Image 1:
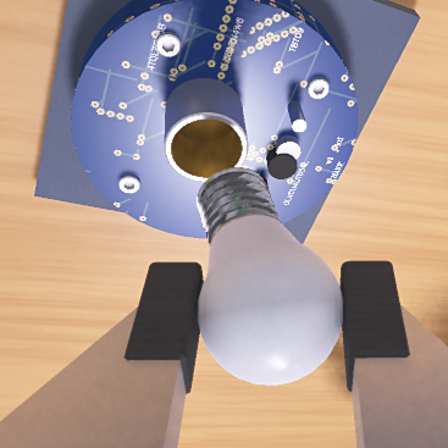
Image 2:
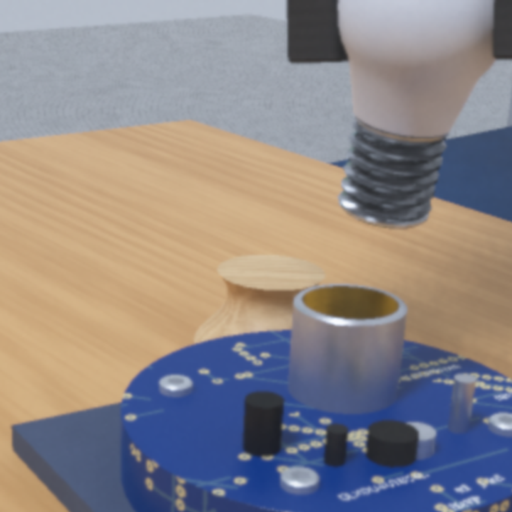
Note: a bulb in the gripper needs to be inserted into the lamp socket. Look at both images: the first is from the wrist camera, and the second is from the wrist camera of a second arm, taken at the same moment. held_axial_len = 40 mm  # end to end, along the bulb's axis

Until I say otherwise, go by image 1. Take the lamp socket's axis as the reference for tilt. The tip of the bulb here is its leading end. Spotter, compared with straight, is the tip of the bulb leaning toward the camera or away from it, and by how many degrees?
Toward the camera, 3°
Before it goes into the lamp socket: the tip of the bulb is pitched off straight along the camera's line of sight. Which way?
Toward the lens
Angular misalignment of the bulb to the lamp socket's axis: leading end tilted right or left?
Left
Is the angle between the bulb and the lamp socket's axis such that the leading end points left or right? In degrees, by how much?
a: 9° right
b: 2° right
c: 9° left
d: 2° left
c
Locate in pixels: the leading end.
(231, 193)
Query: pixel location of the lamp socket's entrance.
(207, 149)
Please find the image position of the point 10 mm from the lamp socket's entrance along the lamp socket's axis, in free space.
(208, 177)
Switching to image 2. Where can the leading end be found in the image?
(383, 210)
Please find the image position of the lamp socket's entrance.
(350, 302)
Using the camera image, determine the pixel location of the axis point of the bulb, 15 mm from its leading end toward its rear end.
(403, 111)
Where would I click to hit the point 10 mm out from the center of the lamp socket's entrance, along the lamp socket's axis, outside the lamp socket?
(356, 239)
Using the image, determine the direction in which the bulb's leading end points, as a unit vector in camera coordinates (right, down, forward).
[-0.13, 0.82, 0.56]
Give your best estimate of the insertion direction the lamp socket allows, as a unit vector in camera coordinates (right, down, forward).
[-0.05, 0.90, 0.44]
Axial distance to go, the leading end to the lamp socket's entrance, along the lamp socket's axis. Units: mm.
15.4 mm
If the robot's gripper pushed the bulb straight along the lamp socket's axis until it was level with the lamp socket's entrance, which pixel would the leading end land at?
(373, 308)
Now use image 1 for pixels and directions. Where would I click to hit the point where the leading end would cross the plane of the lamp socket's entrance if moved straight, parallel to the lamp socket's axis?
(226, 148)
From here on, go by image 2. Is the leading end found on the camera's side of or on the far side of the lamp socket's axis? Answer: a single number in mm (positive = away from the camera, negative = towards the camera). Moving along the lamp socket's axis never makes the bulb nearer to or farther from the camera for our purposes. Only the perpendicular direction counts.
-2.1
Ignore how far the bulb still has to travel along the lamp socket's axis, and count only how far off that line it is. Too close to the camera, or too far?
Too close.
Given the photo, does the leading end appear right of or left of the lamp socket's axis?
Right
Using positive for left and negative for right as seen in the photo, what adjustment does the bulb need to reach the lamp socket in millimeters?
+3.6 mm
